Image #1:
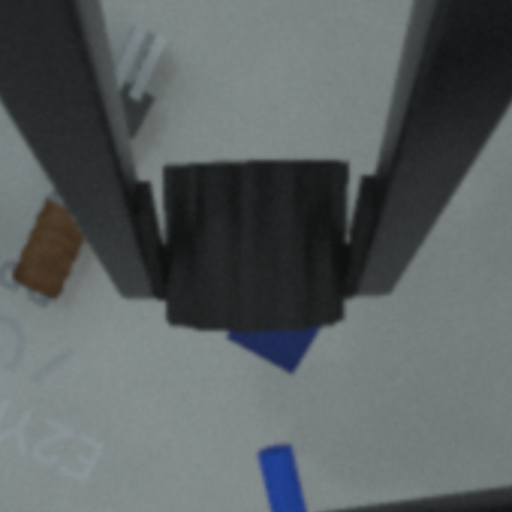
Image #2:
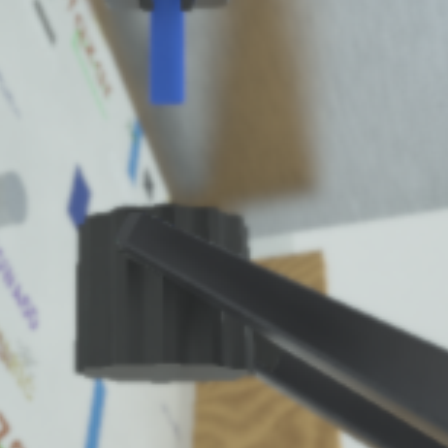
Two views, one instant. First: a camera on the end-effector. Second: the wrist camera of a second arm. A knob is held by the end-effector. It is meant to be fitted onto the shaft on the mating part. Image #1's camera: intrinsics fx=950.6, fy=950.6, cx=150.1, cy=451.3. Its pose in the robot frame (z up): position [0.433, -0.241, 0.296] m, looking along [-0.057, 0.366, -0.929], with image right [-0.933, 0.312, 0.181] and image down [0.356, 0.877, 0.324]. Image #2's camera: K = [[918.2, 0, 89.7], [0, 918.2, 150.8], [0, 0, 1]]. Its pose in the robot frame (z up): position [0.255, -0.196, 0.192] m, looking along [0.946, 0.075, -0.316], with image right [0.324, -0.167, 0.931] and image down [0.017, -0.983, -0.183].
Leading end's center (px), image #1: x=254, y=320
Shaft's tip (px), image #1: x=274, y=449
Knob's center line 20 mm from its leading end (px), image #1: x=254, y=188
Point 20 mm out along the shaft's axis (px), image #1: x=245, y=329
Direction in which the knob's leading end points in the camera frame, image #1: [0.02, 0.97, 0.26]
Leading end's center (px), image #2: x=162, y=227
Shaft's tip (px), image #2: x=167, y=102
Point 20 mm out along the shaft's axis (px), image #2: x=168, y=221
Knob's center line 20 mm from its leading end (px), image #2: x=163, y=350
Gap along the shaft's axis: 20.9 mm
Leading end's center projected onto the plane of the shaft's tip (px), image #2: x=161, y=101
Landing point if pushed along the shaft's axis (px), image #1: x=283, y=445
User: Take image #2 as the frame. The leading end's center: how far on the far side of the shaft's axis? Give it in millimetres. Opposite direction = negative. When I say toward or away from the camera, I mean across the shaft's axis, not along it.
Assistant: -1.5
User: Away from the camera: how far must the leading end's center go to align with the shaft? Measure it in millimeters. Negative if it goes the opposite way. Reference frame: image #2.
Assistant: 1.5
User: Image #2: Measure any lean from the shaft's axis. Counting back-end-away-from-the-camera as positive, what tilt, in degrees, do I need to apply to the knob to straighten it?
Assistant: 13 degrees
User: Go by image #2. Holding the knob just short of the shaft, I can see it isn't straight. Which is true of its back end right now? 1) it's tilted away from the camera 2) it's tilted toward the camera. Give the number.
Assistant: 2
